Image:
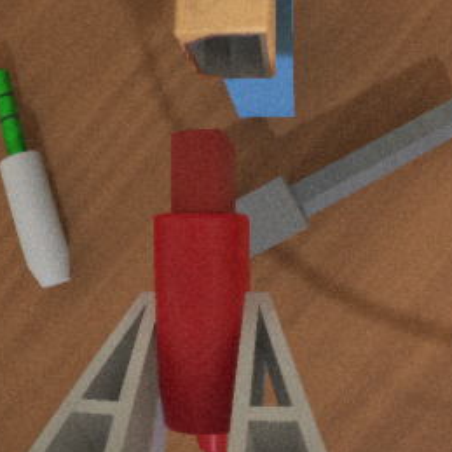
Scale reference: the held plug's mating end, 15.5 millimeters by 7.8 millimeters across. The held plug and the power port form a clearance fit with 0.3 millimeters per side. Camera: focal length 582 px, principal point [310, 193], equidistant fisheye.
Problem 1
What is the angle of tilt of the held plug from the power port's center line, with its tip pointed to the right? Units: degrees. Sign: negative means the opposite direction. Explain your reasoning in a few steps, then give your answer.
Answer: Tip at [203, 137]
30 mm back along its center line: [206, 328]
If it were straight, that would be at [205, 329]
The difference has a component of 1.5 px to the right
At about 6.41 px/mm, that's 1.5 / 6.41 = 0.2 mm
Its tail end leans asin(0.2 / 30) = 0° that way
Answer: 0
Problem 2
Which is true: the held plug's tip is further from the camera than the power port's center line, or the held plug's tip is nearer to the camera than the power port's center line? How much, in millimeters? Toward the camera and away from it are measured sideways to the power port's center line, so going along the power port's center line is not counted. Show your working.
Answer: Tip at [203, 137], power port at [229, 58]
Gap along the axis ≈ 6.4 mm
Pushed straight in, it lands at [204, 97]
Its miss has a component of 39.1 px further from the camera
Scale that way ≈ 2.0 px/mm
Offset = 39.1 / 2.0 = 19.6 mm
Answer: further, 19.6 mm
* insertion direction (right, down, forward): [-0.02, -1.00, 0.10]
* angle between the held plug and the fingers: 50 degrees
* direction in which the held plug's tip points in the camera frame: [-0.02, -1.00, 0.06]
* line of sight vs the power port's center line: 71 degrees
